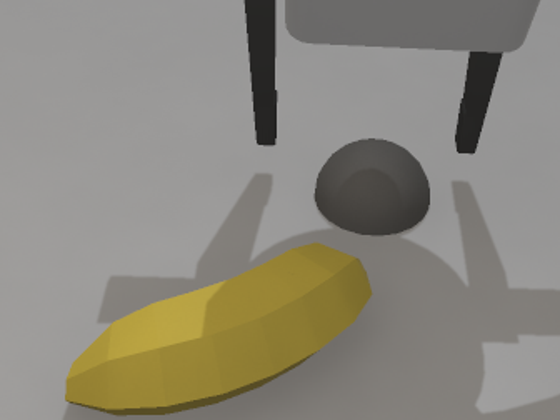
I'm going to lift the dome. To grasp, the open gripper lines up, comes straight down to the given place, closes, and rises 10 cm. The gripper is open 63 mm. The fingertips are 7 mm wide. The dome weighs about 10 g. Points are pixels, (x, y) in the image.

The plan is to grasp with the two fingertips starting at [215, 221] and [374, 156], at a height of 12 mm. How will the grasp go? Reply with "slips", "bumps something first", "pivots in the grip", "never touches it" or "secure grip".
bumps something first
